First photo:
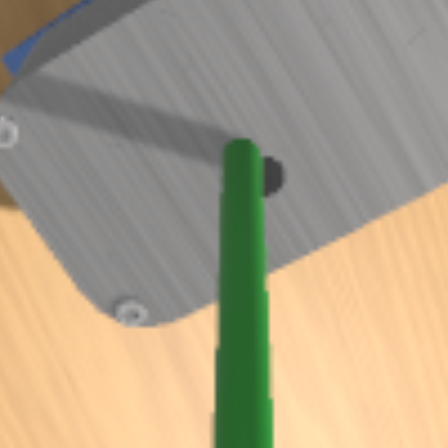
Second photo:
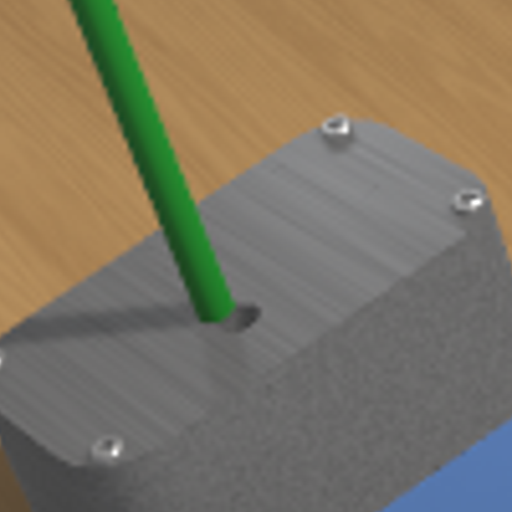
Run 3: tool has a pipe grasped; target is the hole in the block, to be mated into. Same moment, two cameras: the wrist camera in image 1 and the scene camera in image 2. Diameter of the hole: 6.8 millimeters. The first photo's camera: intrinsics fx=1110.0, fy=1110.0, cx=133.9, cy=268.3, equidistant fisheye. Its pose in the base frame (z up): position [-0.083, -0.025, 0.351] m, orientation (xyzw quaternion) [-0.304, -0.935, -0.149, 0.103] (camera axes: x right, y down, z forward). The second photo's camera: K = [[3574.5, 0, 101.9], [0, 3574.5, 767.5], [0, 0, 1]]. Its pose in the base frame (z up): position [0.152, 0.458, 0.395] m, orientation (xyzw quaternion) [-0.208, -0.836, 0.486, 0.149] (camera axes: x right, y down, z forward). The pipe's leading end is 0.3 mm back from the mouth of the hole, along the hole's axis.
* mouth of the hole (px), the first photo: (263, 176)
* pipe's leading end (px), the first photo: (241, 155)
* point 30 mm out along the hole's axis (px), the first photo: (265, 264)
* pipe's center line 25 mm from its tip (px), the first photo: (242, 231)
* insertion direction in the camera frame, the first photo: [0.09, -0.46, 0.88]
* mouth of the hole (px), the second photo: (238, 318)
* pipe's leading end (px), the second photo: (215, 310)
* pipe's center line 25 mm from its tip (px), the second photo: (164, 182)
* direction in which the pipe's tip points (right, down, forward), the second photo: [0.33, 0.67, 0.67]
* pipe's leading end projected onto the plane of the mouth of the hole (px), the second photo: (216, 311)
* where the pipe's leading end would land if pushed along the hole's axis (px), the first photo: (241, 155)
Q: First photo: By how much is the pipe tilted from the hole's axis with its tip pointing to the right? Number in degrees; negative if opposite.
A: -1
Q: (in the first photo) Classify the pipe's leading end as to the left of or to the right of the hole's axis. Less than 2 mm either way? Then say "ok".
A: left
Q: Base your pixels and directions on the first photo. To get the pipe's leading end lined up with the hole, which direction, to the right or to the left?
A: right
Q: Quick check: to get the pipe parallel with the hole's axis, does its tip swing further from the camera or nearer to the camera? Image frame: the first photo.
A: further
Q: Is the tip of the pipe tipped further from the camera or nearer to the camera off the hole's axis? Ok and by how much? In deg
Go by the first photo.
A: 2 degrees nearer
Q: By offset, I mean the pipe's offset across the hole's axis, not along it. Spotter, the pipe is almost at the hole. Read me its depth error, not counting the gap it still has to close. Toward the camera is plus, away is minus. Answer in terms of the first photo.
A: +3.6 mm
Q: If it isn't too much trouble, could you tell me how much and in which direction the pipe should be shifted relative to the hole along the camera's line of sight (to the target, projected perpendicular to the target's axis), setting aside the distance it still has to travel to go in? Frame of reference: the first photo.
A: 3.6 mm away from the camera
